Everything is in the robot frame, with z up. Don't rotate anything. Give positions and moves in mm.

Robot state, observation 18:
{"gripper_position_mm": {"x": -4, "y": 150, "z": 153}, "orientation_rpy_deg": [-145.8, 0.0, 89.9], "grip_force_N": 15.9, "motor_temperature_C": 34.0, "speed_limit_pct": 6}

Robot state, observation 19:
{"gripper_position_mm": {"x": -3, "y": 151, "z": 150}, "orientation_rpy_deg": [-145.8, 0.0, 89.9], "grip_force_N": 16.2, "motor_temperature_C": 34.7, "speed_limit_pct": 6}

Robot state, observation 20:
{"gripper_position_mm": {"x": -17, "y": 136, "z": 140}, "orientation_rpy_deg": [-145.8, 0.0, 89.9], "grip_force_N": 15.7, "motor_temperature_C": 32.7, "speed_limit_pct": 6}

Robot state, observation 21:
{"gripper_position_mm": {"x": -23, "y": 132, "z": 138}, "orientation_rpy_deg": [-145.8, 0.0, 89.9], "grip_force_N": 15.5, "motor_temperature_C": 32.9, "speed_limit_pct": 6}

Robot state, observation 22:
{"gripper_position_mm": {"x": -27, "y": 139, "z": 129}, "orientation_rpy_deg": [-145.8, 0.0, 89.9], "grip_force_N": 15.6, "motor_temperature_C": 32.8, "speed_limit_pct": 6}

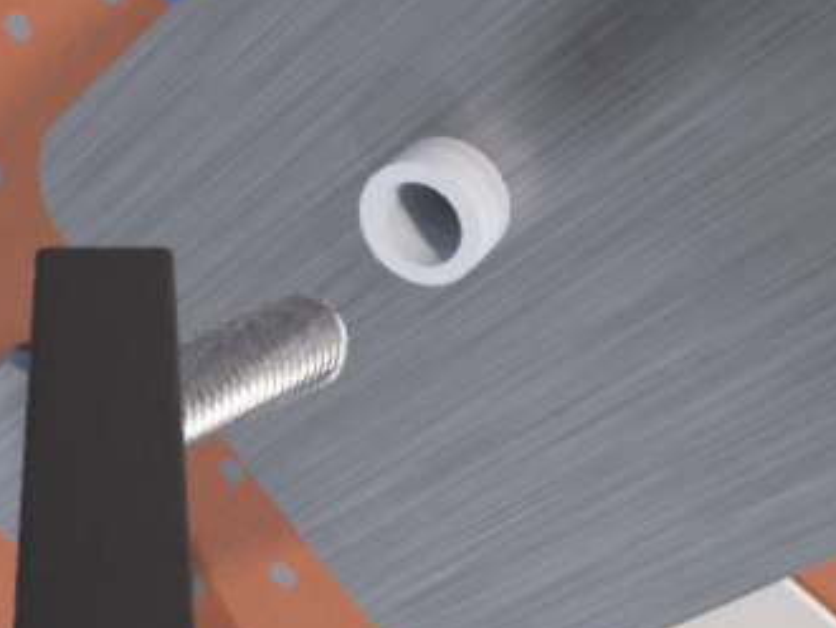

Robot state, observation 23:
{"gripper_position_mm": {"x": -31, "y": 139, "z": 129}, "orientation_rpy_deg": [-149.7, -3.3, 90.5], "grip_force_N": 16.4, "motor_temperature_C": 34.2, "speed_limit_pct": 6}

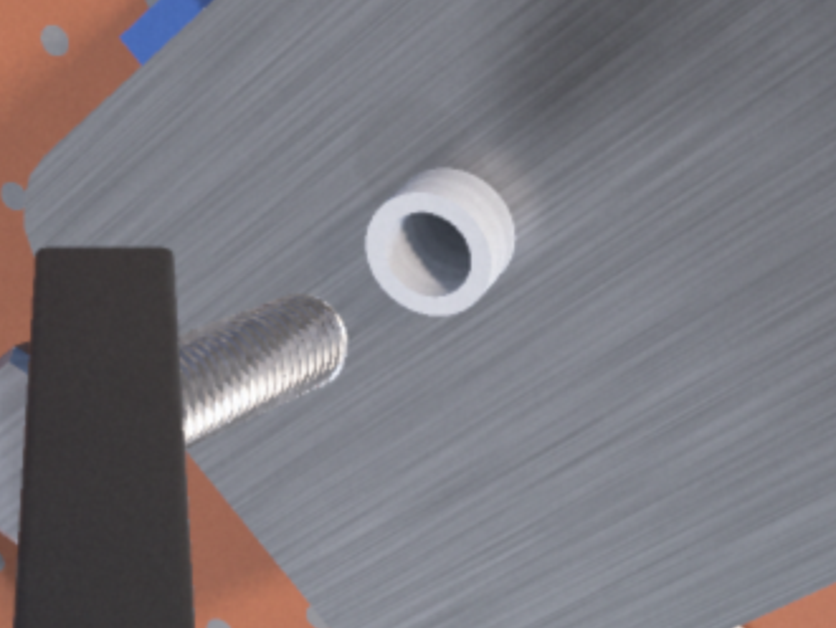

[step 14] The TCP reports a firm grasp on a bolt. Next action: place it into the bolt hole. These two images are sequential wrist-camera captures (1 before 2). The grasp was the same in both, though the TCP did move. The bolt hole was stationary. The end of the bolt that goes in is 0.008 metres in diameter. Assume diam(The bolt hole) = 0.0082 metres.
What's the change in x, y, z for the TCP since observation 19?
{"x": -28, "y": -12, "z": -21}
